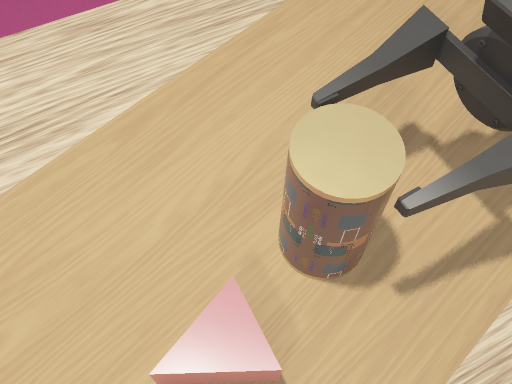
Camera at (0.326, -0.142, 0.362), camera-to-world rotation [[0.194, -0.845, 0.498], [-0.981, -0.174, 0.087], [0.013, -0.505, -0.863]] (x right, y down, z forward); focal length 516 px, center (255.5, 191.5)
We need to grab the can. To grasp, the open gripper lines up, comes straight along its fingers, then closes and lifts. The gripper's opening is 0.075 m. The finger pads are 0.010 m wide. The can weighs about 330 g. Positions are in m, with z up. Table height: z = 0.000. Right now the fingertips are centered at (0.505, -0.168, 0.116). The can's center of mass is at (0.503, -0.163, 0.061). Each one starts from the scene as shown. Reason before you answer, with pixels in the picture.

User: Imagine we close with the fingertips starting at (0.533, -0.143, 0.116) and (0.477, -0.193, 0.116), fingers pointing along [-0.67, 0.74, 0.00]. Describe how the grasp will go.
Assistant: Open fingertips: (318, 109) and (395, 202)
Their height above the table: 0.116 m
Way in: clear.
The fingers overlap it by 0.028 m from their tips.
Width at the pads: 0.064 m
Once gripped, the pads press on it about 10° from head-on.
Weight: about 330 g
Center of mass: (332, 201)
The pads can hold that.
Answer: It's held firmly, and lifts cleanly.

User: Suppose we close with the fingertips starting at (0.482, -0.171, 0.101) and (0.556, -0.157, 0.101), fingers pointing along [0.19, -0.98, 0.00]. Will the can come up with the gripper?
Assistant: Open fingertips: (351, 200) and (340, 100)
Their height above the table: 0.101 m
Way in: a finger hits the can at (305, 197).
Answer: No.

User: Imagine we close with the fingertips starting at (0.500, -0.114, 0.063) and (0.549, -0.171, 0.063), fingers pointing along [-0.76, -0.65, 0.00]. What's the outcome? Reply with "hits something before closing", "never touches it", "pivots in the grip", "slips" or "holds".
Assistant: Open fingertips: (259, 190) and (351, 146)
Their height above the table: 0.063 m
Way in: clear.
The fingers overlap it by 0.004 m from their tips.
They meet a corner or a slope.
That's too steep for friction to hold.
Answer: slips
